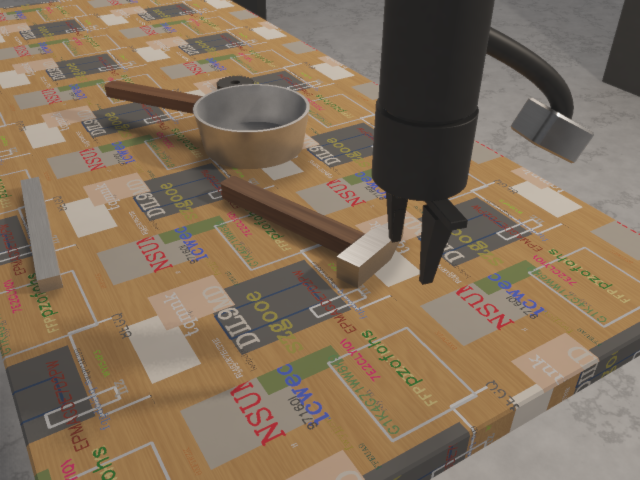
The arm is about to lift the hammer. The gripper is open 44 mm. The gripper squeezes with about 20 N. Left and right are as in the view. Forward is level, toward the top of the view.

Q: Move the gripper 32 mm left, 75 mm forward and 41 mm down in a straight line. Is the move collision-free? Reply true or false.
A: true
